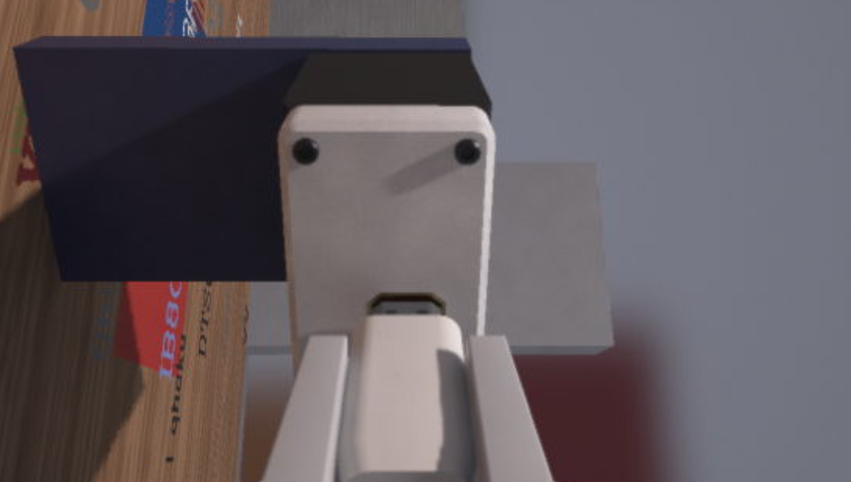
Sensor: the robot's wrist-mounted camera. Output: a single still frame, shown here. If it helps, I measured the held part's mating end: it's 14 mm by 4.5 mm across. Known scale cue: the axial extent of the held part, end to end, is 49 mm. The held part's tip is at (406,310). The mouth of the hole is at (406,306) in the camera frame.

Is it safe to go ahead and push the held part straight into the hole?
Yes. It's lined up and straight, so slide it straight in.
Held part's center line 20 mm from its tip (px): (406,368)
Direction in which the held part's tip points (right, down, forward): [0.00, -0.39, 0.92]
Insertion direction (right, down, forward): [-0.01, -0.39, 0.92]
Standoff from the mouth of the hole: 1.6 mm
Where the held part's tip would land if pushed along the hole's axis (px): (406,306)
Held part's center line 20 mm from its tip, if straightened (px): (408,369)
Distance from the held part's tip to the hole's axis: 0.1 mm
